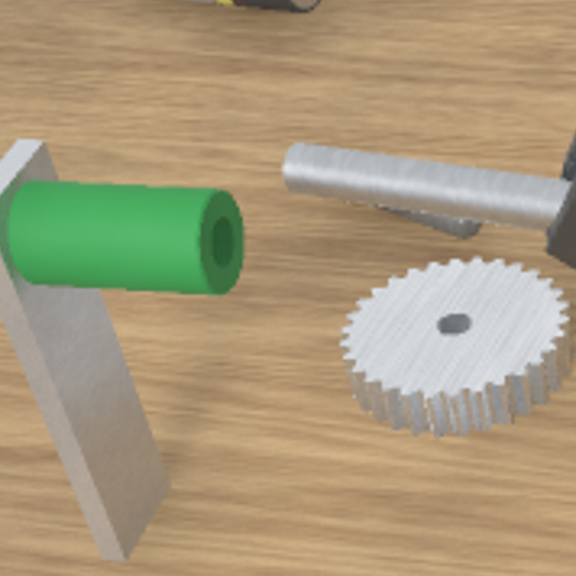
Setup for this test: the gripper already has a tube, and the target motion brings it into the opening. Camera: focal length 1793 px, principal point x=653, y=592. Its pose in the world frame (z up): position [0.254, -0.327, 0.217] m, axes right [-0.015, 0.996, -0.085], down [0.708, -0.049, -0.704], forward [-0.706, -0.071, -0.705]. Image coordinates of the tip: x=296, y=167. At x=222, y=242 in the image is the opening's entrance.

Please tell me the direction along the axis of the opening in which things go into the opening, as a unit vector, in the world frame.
[-0.20, -0.98, 0.00]
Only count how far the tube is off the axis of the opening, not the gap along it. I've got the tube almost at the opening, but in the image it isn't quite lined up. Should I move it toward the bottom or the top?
bottom
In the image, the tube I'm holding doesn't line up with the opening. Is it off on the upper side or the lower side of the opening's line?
upper
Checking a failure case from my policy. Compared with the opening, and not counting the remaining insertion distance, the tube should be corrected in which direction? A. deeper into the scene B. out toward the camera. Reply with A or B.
A
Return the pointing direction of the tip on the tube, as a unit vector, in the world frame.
[-0.35, -0.94, 0.00]
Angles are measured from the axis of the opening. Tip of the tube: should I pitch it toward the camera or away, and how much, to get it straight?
Toward, 8°
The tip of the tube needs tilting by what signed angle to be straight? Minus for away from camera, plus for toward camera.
+8°
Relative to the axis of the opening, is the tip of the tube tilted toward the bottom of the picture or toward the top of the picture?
Up
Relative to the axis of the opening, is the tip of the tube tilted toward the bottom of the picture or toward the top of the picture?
Up
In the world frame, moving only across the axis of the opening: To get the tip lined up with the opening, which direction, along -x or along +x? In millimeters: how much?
+x, 4.7 mm
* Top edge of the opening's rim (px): x=222, y=216
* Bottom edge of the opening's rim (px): x=222, y=268
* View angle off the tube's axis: 59°
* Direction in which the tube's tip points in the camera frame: [-0.93, -0.20, 0.31]
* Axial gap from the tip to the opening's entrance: 13.3 mm
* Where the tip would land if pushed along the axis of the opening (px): x=216, y=164
